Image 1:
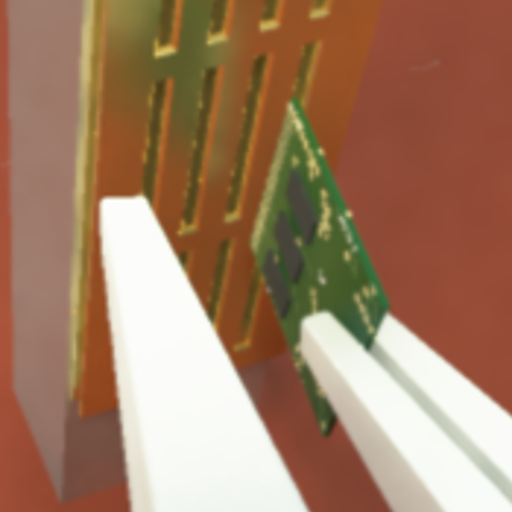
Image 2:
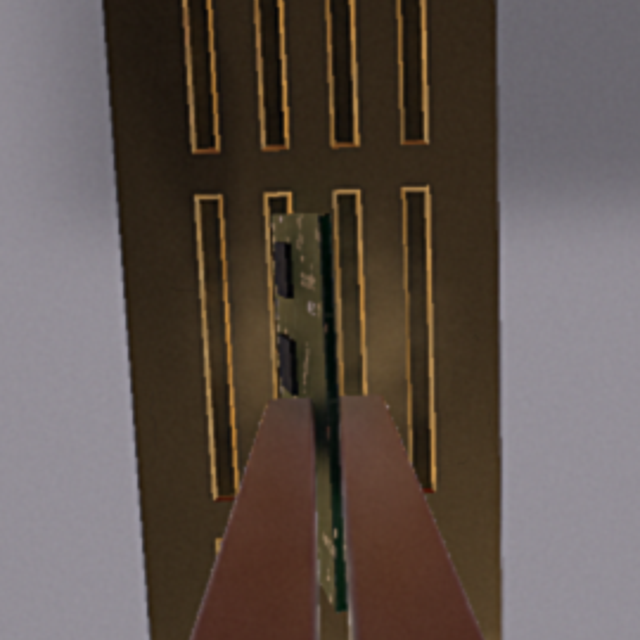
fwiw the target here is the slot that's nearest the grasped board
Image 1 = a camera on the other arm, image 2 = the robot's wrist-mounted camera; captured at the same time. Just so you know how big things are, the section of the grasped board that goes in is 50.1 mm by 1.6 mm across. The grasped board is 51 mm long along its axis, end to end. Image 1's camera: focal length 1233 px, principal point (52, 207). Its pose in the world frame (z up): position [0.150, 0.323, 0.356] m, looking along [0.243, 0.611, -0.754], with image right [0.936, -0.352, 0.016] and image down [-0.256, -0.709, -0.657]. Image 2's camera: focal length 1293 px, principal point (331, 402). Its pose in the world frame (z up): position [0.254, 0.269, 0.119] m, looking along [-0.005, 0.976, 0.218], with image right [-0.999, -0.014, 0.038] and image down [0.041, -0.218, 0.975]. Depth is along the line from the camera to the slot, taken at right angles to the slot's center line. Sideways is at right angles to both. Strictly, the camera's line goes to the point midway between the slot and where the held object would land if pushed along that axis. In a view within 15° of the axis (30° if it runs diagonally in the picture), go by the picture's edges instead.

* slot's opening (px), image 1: (247, 143)
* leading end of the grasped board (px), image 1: (271, 175)
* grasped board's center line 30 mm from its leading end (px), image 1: (318, 289)
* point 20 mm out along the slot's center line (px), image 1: (289, 206)
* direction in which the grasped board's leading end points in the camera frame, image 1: [-0.21, -0.78, 0.59]
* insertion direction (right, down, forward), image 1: [-0.35, -0.71, 0.61]
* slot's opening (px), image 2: (284, 349)
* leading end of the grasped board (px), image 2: (284, 369)
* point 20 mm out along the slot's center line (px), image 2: (282, 372)
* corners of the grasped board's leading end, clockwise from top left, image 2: (271, 217), (281, 217), (296, 516), (286, 517)
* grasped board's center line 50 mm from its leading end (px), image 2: (332, 416)
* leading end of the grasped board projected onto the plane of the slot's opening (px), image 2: (285, 356)
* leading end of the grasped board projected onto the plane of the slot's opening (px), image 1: (247, 139)

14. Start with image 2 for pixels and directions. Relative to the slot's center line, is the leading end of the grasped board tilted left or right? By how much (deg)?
left, 8 degrees

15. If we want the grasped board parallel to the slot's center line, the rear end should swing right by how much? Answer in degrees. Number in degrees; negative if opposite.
-8

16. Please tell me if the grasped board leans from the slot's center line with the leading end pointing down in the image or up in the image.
down

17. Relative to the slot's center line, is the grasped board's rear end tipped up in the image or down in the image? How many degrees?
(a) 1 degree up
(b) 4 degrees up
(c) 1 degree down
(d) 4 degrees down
b

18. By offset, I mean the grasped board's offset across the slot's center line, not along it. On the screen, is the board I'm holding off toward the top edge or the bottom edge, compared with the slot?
bottom

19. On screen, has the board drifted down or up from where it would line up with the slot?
Down
